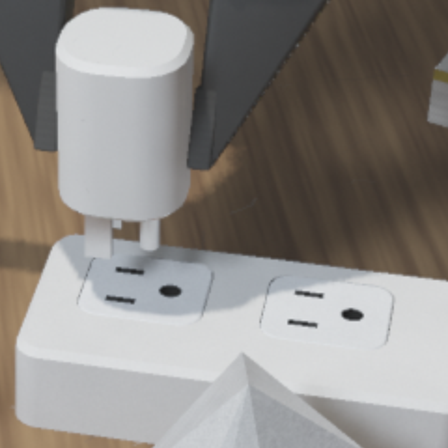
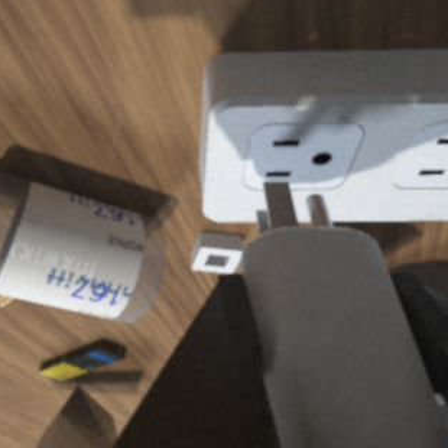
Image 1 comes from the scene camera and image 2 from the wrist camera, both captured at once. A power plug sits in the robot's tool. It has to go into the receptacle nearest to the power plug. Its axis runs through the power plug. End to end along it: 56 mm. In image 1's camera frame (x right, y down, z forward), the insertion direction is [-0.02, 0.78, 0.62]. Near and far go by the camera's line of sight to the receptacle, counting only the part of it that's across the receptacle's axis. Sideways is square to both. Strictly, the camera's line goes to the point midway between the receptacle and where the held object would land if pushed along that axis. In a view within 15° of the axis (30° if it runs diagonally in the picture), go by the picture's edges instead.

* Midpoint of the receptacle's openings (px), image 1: (146, 287)
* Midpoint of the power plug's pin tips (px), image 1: (125, 243)
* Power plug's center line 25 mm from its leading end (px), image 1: (125, 154)
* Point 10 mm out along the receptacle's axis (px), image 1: (147, 252)
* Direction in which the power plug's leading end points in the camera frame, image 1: [0.02, 0.75, 0.66]
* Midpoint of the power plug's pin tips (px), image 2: (291, 197)
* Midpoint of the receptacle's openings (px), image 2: (300, 159)
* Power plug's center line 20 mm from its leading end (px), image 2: (309, 274)
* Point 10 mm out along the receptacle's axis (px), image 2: (310, 188)
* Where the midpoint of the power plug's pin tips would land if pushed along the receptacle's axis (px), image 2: (280, 161)
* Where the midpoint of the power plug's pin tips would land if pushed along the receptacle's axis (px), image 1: (123, 287)
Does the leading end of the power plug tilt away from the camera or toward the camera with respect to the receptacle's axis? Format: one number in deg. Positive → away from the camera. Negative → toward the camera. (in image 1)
3
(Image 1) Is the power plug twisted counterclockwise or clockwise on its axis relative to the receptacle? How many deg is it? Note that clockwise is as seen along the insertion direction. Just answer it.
0°
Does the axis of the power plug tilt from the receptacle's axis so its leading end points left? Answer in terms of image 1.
No
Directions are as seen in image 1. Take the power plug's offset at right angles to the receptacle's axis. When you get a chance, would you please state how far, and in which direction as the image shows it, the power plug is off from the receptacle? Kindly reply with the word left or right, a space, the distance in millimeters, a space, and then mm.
left 5 mm
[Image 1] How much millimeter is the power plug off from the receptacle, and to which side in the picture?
5 mm to the left
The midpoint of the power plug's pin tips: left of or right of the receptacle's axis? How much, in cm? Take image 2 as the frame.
0.5 cm left
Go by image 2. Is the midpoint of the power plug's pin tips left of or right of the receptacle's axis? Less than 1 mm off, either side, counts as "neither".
Left
